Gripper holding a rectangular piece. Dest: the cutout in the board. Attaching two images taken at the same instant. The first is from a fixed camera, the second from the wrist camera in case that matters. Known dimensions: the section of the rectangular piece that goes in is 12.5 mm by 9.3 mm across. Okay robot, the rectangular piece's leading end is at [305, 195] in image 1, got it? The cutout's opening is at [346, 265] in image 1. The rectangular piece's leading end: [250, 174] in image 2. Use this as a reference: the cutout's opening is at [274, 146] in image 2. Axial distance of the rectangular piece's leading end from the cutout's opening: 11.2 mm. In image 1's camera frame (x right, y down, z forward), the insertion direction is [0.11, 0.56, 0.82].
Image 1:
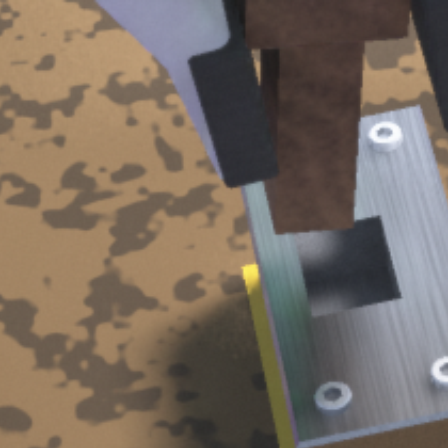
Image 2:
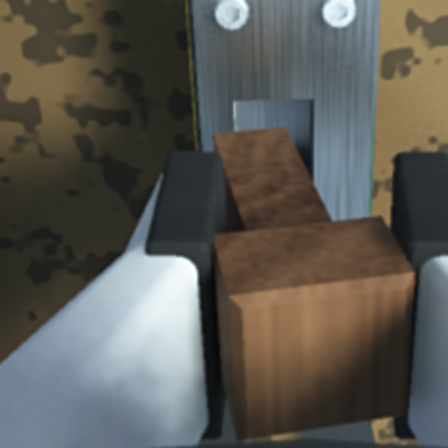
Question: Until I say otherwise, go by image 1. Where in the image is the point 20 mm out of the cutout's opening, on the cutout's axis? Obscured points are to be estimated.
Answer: [326, 146]
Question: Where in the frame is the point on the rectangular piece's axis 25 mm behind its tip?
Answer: [312, 22]
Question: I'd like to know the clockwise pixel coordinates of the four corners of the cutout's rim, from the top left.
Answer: [293, 233], [380, 215], [401, 298], [312, 317]
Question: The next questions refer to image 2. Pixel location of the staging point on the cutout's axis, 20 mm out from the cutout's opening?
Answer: [279, 221]
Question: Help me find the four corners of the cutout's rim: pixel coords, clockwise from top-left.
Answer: [233, 100], [314, 99], [314, 189], [237, 191]
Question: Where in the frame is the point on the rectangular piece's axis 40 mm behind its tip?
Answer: [322, 358]
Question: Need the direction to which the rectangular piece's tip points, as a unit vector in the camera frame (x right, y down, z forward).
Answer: [-0.22, -0.52, 0.83]
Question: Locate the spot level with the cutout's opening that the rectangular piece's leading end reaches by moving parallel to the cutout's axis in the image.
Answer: [250, 135]
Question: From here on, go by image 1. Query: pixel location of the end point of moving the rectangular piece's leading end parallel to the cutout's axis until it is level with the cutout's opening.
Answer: [317, 260]
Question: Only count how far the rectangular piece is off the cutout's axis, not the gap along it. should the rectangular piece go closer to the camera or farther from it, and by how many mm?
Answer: closer to the camera, 1.7 mm
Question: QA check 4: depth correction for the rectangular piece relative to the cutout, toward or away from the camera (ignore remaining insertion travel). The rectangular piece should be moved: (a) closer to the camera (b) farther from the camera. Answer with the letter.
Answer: a
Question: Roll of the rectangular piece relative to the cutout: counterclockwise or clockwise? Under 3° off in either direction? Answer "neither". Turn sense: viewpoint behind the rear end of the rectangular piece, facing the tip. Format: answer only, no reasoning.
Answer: neither
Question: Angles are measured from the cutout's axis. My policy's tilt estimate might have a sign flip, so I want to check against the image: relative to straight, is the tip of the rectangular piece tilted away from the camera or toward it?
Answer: The tip is tilted toward the camera.
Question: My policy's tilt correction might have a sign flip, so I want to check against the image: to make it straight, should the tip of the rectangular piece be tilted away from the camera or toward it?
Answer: The tip should be tilted away from the camera.
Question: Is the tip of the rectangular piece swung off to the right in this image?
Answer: No.
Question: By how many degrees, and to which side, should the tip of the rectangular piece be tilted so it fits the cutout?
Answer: 9° to the right
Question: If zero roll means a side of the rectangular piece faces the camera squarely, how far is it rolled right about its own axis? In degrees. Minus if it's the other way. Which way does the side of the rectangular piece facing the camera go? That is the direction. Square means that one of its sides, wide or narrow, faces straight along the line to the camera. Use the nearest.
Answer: 11
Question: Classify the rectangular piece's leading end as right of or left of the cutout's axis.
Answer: left
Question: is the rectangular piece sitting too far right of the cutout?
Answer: no
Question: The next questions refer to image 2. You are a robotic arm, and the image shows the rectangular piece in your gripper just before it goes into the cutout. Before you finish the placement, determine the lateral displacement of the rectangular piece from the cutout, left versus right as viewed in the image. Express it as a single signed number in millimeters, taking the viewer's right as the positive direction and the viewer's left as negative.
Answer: -3.3 mm
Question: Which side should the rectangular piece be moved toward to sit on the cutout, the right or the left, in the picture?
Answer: right
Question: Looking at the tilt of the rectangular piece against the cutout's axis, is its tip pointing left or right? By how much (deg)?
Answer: left, 10°
